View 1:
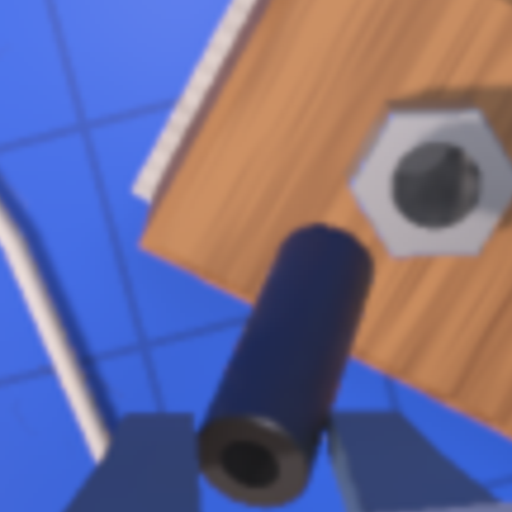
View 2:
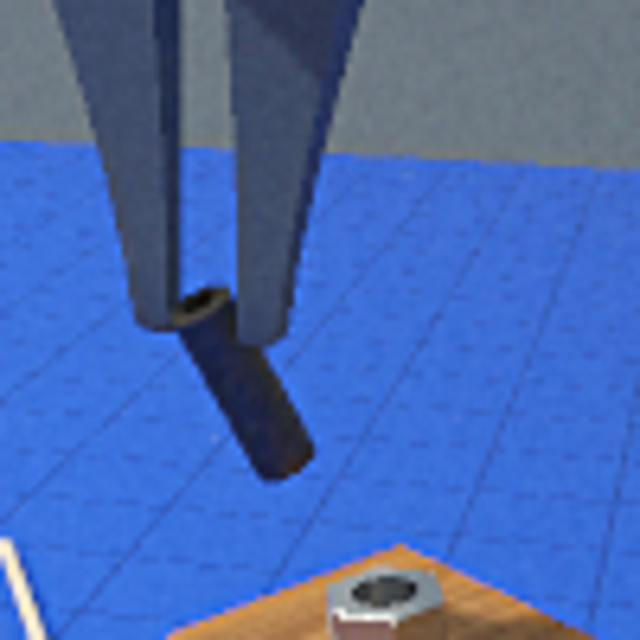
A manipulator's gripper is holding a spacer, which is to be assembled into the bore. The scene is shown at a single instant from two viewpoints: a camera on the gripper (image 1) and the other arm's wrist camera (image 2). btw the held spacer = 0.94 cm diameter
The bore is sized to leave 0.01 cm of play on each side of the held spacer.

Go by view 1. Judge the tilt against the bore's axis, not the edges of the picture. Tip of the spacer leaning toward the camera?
Yes
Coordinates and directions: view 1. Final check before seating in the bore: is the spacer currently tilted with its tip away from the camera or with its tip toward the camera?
It is tilted with its tip 11° toward the camera.
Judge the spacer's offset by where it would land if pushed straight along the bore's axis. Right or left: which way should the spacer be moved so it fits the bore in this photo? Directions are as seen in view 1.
right
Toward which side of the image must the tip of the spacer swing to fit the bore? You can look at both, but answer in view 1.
Left
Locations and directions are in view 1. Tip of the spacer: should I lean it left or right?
Left.
